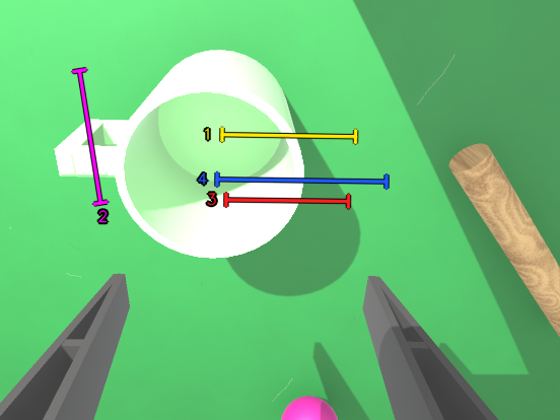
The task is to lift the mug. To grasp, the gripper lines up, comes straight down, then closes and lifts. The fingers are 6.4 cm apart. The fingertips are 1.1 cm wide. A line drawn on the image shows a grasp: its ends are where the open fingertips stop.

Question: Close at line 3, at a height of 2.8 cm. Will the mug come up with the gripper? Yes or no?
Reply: No
